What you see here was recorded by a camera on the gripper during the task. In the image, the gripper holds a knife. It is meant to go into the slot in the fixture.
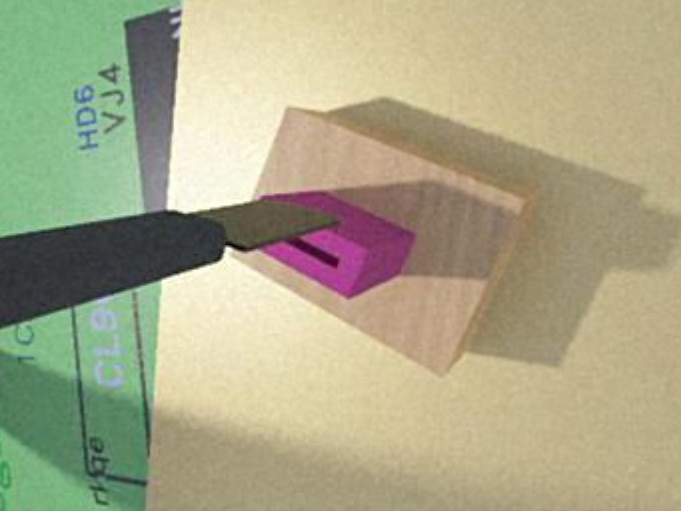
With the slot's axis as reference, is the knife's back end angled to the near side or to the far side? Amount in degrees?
Far side, 1.4 deg

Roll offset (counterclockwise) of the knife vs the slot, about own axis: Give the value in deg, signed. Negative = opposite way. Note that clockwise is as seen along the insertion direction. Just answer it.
11.8

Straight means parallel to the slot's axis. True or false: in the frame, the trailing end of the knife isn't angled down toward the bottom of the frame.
False

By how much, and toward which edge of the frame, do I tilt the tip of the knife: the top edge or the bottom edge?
1.7° toward the bottom edge

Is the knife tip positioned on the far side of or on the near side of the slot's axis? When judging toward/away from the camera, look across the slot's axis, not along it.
Near side

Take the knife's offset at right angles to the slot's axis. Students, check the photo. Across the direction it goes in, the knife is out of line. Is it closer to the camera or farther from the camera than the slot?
Closer
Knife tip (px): (309, 209)
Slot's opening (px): (302, 245)
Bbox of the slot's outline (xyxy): [266, 222, 340, 269]
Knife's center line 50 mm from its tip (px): (223, 228)
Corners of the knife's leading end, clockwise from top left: (281, 200), (339, 215), (339, 218), (280, 203)
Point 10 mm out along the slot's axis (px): (289, 248)
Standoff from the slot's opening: 28.2 mm
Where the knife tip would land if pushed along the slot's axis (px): (342, 204)
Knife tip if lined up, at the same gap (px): (265, 254)
